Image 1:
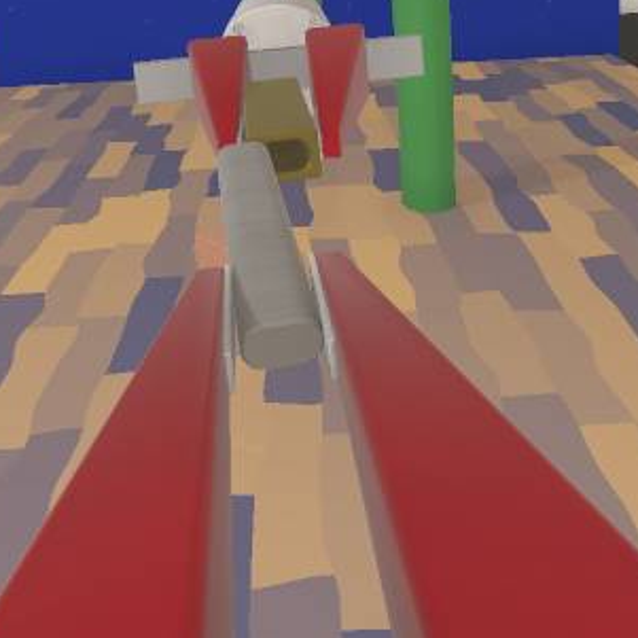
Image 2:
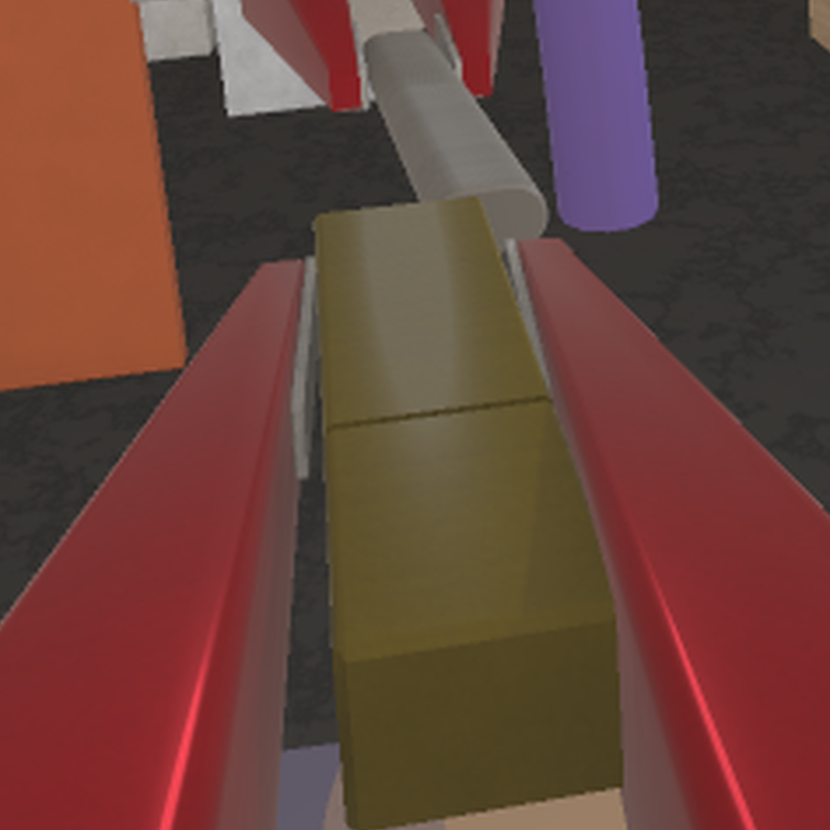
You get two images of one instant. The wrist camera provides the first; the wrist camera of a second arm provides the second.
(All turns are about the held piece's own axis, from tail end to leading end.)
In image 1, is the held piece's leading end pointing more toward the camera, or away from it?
Away

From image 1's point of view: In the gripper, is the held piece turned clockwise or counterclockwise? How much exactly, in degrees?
0°

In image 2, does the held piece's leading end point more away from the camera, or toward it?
Toward
